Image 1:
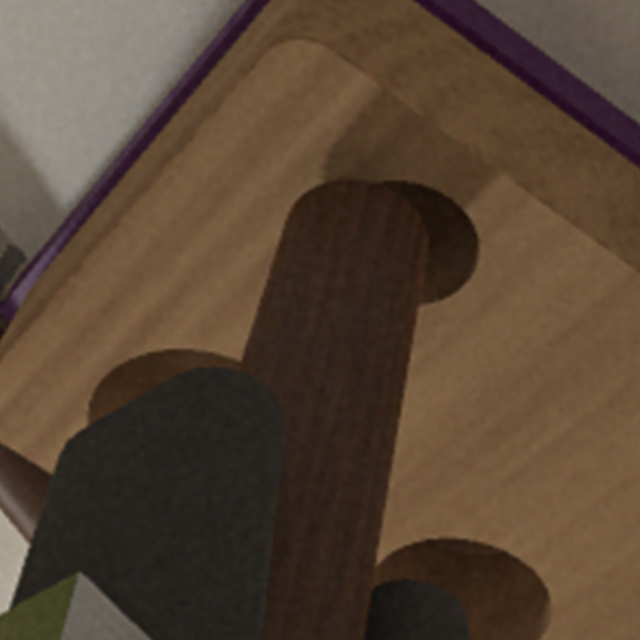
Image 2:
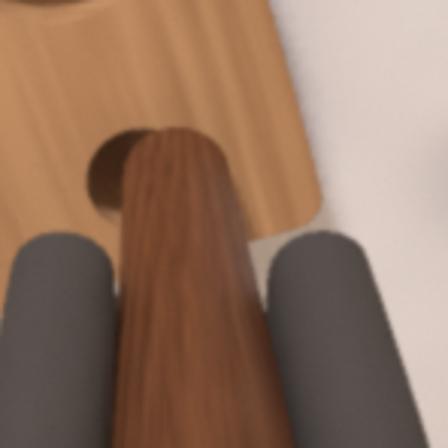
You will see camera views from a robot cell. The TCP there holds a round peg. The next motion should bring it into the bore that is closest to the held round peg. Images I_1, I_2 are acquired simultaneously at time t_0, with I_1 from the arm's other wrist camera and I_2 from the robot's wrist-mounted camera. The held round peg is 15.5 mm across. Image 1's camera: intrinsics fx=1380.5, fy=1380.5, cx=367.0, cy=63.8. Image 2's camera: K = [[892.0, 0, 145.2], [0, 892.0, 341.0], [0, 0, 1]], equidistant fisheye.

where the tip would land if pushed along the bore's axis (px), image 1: (360, 220)
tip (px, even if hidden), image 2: (176, 174)
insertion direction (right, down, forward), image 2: [0.00, -0.53, 0.85]
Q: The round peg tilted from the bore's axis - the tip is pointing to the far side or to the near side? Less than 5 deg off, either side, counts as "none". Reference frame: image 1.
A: none
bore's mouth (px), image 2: (142, 181)
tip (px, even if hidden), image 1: (357, 233)
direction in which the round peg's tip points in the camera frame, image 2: [0.00, -0.53, 0.85]
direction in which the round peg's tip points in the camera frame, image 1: [0.14, -0.50, 0.86]
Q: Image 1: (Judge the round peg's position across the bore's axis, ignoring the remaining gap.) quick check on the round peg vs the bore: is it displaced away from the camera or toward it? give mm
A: toward the camera, 2 mm
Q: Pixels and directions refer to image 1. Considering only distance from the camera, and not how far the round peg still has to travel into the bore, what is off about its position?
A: It is too close to the camera
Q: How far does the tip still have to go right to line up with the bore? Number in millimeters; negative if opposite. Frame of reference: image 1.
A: +5
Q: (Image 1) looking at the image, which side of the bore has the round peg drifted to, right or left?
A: left
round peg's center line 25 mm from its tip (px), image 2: (183, 248)
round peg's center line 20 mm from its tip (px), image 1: (326, 360)
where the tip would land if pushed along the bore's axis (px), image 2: (175, 168)
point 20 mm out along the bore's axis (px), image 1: (377, 370)
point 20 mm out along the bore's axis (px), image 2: (143, 238)
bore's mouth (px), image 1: (401, 245)
